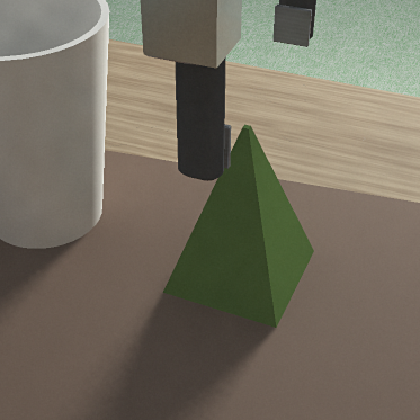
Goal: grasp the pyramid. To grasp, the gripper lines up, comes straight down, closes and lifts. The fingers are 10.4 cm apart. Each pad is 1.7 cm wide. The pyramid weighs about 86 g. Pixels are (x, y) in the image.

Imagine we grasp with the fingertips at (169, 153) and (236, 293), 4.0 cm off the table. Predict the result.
It slips out as the fingers close.
